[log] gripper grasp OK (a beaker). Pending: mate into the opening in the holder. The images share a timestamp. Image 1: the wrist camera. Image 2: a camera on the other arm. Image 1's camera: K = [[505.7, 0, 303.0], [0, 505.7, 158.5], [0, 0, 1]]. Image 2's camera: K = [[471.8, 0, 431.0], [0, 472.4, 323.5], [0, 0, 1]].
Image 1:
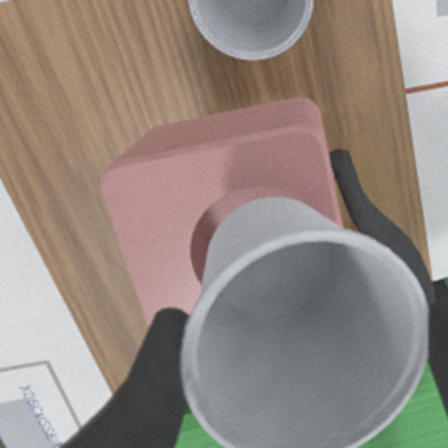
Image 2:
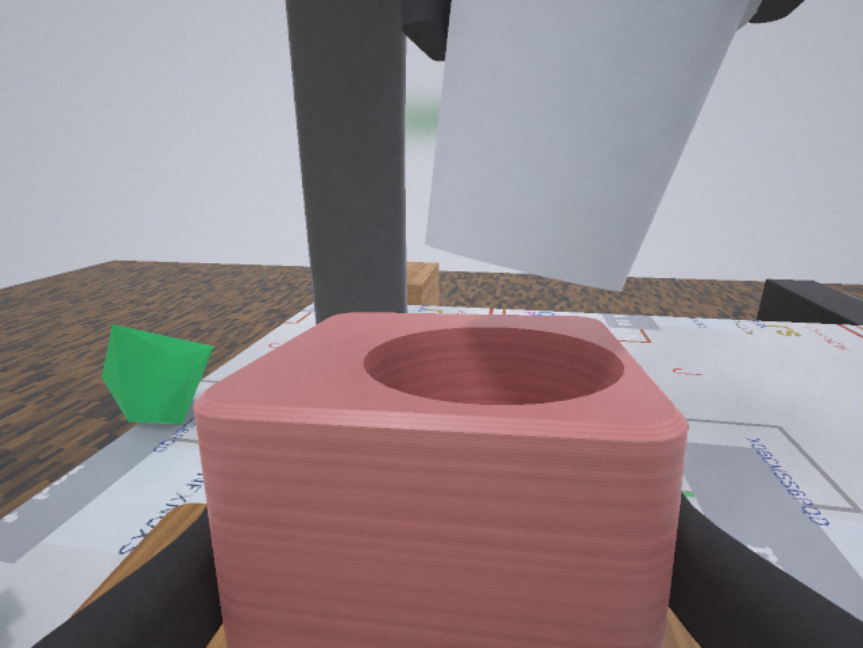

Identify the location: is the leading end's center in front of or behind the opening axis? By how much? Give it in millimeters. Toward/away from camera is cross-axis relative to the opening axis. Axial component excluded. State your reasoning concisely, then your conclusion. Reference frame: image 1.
Image 1: leading end at [271, 258], opening at [262, 254]
Image 2: leading end at [520, 265], opening at [489, 356]
Let g be the gap along the axis, d the offset away from image 1's camera, and s the offset to the right in image 1
s ≈ 2.8 mm
In image 1 it looks 0.8 mm out along the axis: 0.48 g + 0.88 d - 0.02 s = 0.8
In image 2 it looks 15.2 mm out along the axis: 0.96 g - 0.27 d - 0.1 s = 15.2
Solving: g = 14.2 mm, d = -6.8 mm
=> 6.8 mm in front
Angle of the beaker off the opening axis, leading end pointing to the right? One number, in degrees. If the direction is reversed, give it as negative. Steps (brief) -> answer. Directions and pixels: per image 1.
Leading end at [271, 258]
30 mm back along its center line: [296, 315]
If it were straight, that would be at [264, 331]
The difference has a component of 29.9 px to the right
At about 4.97 px/mm, that's 29.9 / 4.97 = 6.0 mm
Its back end leans asin(6.0 / 30) = 12° that way, so its leading end points to the left
=> -12
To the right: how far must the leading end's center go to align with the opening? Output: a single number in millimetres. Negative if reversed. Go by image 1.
-2.8
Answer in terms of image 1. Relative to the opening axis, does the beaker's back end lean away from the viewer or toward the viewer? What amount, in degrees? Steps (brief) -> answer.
Leading end at [271, 258]
30 mm back along its center line: [296, 315]
If it were straight, that would be at [264, 331]
The difference has a component of 16.4 px toward the viewer
At about 4.27 px/mm, that's 16.4 / 4.27 = 3.8 mm
Its back end leans asin(3.8 / 30) = 7° that way, so its leading end points away from the viewer
=> 7° toward
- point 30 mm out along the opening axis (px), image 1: [253, 316]
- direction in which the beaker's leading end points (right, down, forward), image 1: [-0.23, -0.19, 0.95]
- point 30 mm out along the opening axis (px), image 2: [491, 166]
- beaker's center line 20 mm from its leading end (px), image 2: [552, 143]
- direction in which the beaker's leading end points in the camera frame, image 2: [-0.22, 0.95, 0.20]
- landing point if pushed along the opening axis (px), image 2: [518, 347]
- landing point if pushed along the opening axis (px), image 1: [274, 234]
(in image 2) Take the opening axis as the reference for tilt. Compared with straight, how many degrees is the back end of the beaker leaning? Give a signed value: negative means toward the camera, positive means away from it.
+3°
